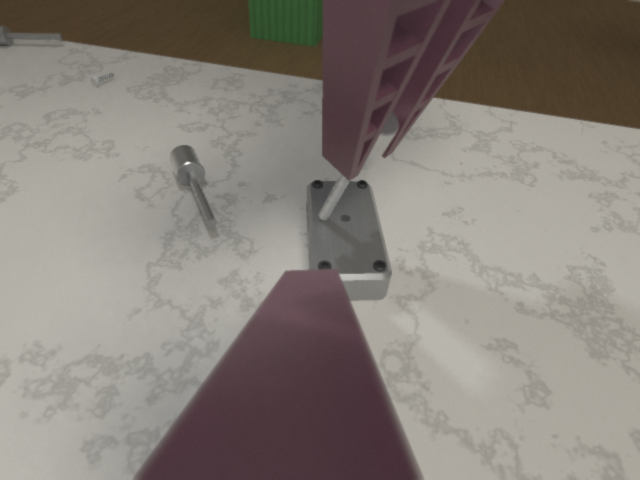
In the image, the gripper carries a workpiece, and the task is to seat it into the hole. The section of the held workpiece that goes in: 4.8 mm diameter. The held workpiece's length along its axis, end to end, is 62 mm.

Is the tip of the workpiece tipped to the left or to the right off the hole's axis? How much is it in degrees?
left, 16°
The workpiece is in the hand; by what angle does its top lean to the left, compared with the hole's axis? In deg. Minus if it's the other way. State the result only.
-16
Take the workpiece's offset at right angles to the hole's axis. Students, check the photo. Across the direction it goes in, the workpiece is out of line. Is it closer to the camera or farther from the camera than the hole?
Closer
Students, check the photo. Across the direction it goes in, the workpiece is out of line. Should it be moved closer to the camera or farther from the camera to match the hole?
Farther
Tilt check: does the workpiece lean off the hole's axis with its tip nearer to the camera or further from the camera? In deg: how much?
further, 14°
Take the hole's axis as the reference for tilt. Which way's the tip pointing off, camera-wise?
Away from the camera.
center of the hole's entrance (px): [345, 218]
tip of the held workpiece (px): [323, 215]
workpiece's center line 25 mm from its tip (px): [342, 183]
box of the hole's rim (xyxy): [339, 214, 350, 221]
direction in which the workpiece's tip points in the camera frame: [-0.30, 0.49, 0.82]
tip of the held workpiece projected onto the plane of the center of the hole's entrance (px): [323, 219]
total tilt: 21°
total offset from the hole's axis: 10 mm
